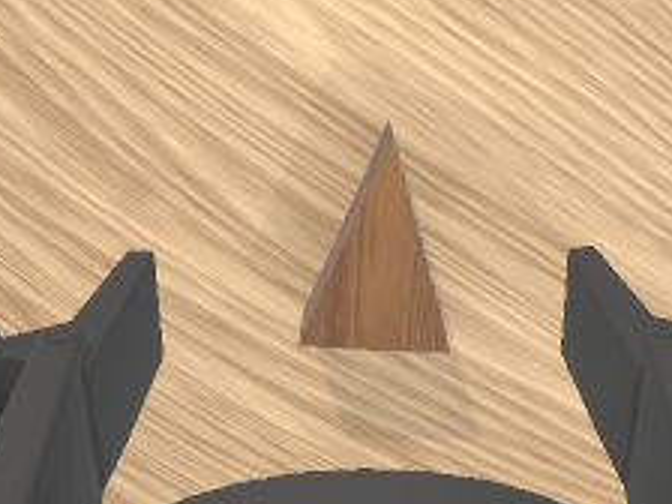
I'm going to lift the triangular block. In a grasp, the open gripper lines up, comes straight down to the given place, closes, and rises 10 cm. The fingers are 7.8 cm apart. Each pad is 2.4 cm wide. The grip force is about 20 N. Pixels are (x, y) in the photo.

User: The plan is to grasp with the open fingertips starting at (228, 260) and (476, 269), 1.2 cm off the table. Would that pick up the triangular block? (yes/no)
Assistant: yes
